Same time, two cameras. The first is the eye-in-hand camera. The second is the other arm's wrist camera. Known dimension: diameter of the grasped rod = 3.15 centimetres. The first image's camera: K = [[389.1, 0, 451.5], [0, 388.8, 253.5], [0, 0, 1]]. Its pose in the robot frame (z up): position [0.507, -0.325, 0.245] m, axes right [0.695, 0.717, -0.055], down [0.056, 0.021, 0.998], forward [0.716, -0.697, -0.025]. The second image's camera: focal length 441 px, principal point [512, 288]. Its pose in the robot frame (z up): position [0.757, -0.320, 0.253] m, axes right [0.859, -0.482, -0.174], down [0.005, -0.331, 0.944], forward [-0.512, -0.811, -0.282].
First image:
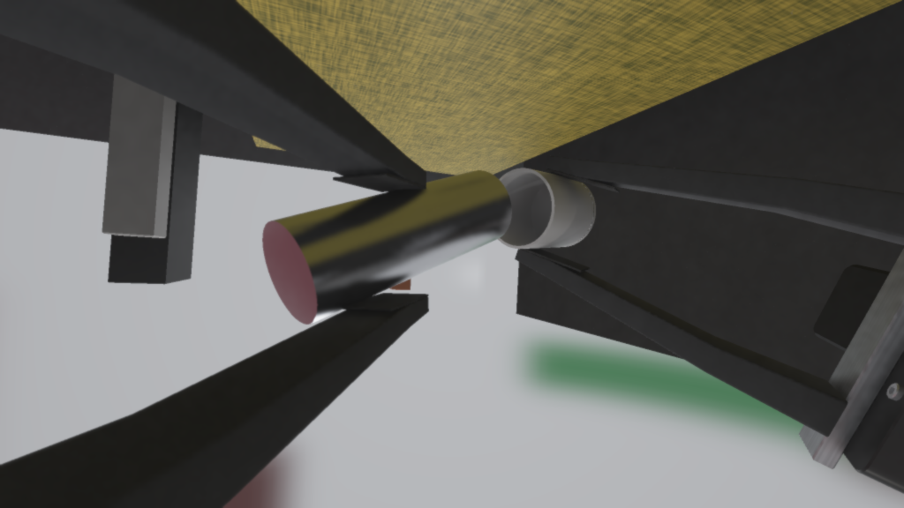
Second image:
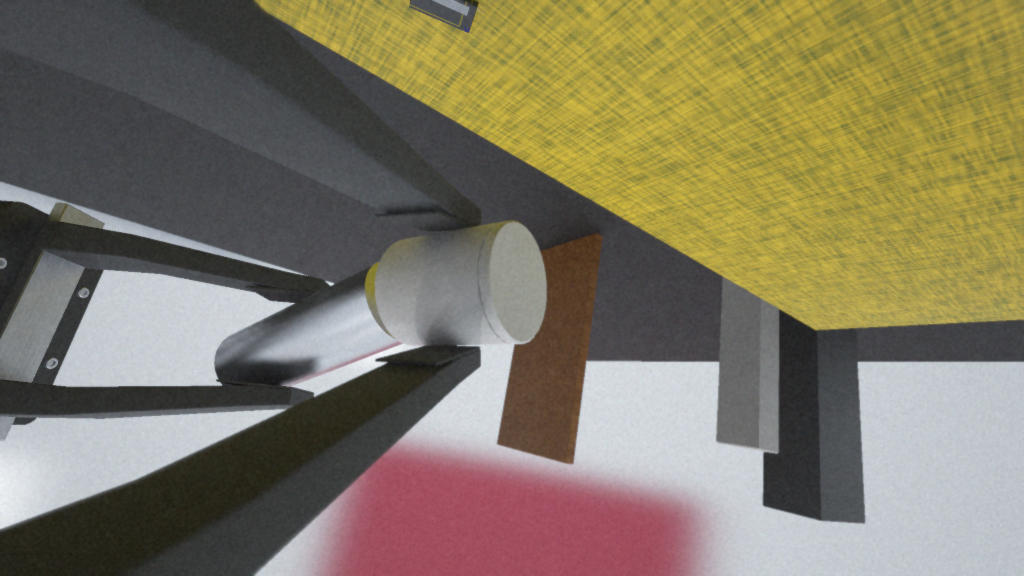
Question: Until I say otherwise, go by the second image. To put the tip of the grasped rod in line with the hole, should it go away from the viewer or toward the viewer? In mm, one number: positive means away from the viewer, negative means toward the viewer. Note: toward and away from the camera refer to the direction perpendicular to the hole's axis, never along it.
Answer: -7.7
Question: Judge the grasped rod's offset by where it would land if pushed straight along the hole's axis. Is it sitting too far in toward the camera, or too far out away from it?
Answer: Too far out away from it
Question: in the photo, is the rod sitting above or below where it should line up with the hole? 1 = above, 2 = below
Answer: 2
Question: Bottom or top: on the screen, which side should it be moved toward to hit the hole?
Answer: top
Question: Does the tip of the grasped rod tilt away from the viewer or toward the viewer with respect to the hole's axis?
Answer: Away
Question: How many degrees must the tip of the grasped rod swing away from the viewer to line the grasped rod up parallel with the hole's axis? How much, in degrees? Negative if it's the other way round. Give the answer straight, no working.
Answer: -5
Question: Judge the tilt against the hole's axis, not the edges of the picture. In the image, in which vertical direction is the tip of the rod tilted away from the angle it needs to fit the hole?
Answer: Up
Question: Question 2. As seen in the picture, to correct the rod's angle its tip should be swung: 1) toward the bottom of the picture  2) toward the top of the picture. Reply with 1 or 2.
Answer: 1
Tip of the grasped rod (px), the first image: [482, 206]
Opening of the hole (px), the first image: [518, 208]
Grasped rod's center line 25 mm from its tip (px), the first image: [441, 220]
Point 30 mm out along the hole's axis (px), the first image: [474, 205]
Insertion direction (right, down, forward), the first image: [0.70, -0.03, 0.72]
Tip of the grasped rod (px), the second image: [397, 300]
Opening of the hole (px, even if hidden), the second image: [415, 292]
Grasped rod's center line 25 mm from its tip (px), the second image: [349, 321]
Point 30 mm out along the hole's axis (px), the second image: [353, 298]
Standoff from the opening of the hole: 15.8 mm
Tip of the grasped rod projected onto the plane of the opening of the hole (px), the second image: [430, 297]
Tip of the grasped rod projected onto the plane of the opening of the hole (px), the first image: [504, 208]
